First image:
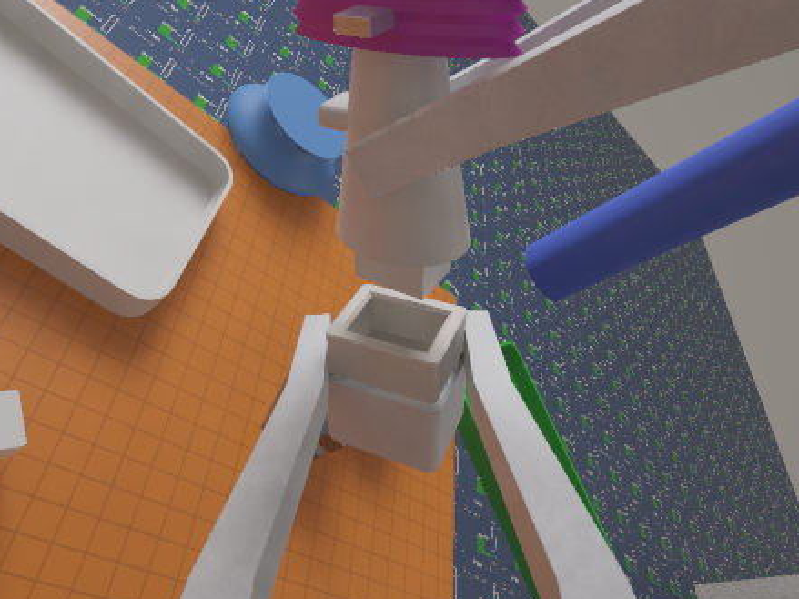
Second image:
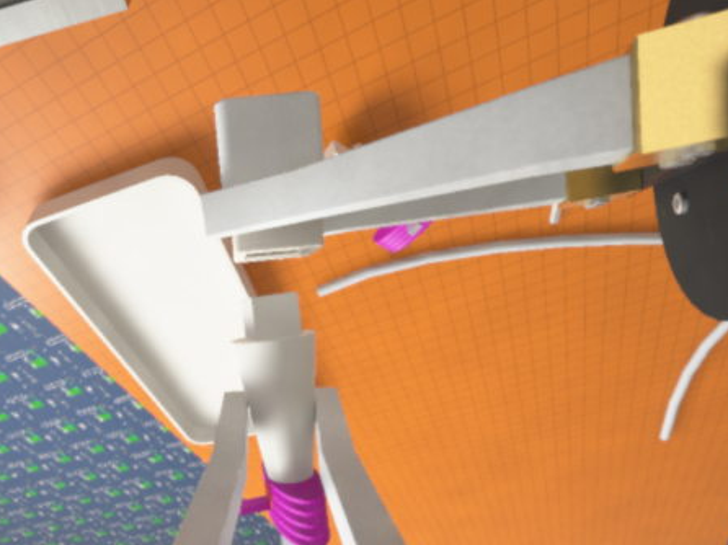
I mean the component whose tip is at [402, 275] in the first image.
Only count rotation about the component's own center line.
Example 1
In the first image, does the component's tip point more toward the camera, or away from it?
away

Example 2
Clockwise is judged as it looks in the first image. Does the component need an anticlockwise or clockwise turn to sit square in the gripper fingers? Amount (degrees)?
12.9° anticlockwise

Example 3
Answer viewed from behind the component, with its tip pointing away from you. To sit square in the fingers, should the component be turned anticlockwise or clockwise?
anticlockwise
